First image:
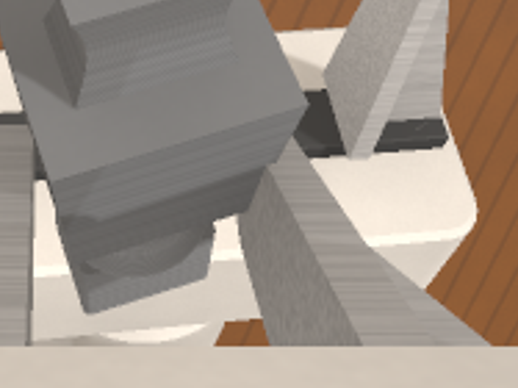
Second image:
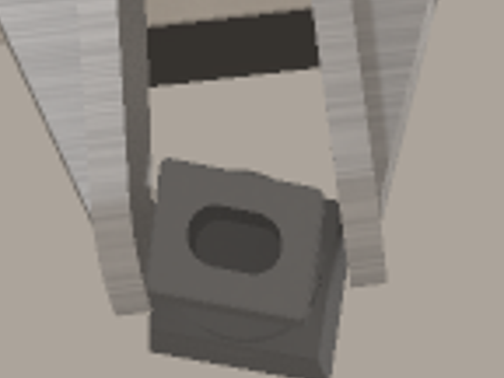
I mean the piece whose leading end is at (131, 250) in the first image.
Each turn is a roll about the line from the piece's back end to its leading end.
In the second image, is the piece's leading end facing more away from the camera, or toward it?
toward
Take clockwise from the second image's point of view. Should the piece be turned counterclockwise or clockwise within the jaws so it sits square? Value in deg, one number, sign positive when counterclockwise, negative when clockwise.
17
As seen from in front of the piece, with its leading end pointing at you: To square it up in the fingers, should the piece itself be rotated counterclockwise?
yes
